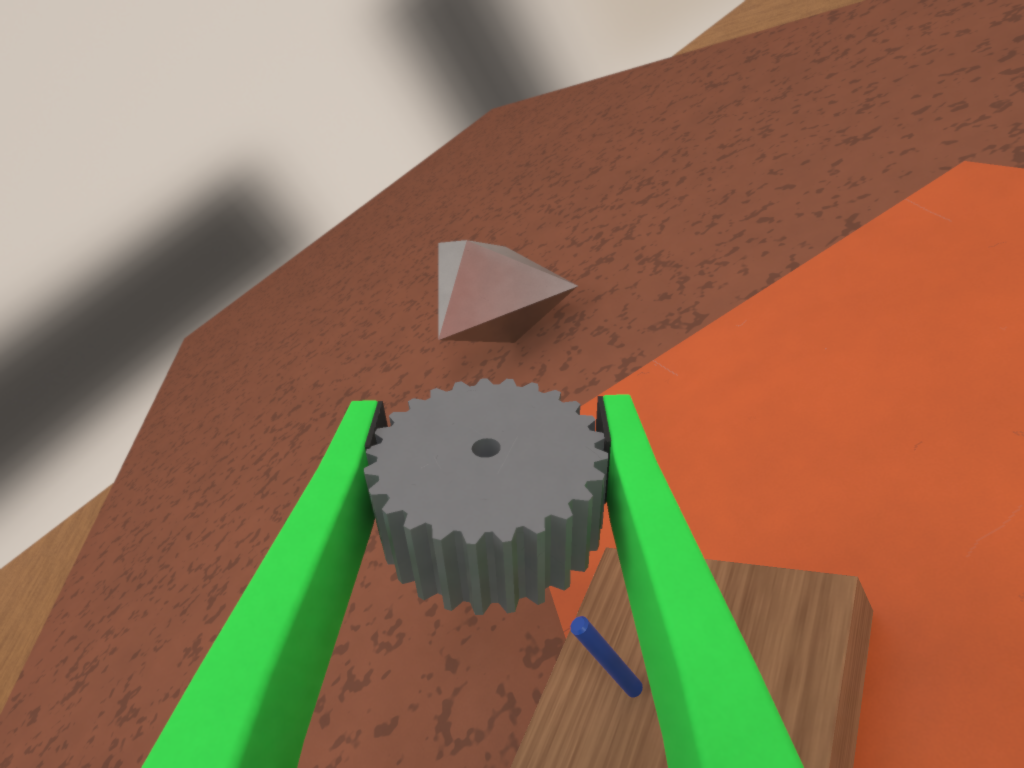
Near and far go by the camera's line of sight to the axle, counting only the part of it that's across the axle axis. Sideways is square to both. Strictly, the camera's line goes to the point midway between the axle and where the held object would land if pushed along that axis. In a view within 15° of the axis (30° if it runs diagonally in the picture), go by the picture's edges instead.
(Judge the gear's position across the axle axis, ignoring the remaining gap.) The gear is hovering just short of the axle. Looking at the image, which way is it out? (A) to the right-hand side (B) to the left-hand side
A

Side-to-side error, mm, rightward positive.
1.3 mm

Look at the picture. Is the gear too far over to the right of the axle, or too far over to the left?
right

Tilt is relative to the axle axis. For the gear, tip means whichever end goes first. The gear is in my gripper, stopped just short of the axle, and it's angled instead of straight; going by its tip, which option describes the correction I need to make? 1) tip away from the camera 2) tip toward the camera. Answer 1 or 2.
2

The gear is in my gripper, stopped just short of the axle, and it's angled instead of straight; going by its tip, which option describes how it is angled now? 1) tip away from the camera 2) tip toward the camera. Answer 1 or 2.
1

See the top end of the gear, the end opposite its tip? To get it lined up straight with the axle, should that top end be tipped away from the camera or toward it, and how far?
Away from the camera, 18 degrees.

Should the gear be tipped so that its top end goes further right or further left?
left

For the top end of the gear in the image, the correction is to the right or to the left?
left
